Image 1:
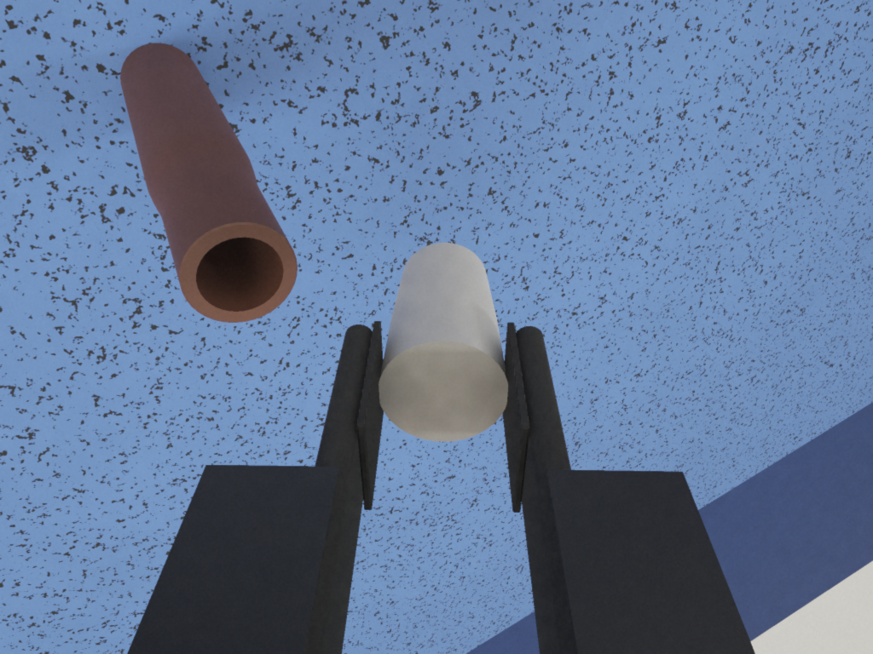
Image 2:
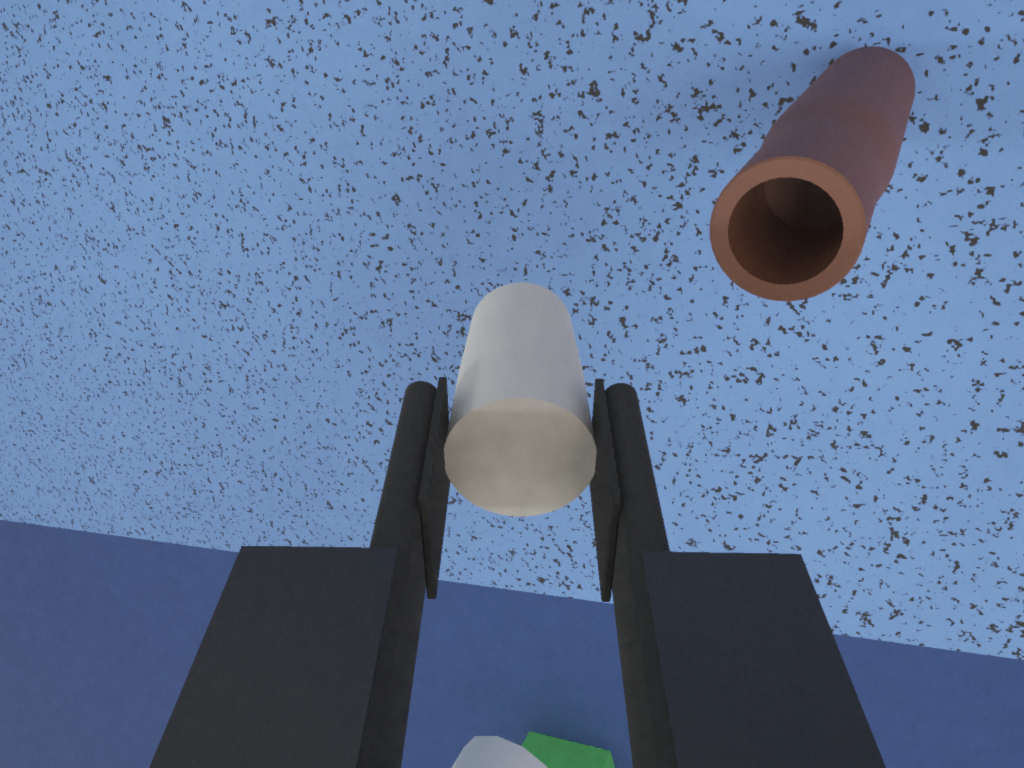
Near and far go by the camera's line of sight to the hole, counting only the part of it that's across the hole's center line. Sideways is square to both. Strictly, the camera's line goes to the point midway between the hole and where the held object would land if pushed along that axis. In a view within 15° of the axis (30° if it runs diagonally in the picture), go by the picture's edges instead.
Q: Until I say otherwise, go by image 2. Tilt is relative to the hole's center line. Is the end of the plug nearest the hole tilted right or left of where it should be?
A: left
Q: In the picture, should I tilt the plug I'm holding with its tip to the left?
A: No
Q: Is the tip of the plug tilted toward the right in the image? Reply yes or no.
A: no
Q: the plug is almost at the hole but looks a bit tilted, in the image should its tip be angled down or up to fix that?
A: its tip should be angled down.
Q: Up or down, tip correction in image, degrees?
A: Down 4°
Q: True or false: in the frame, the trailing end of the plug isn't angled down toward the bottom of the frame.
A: False
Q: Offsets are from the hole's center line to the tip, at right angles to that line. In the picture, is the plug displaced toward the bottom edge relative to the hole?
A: Yes
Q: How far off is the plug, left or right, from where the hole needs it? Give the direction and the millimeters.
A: 31.6 mm left
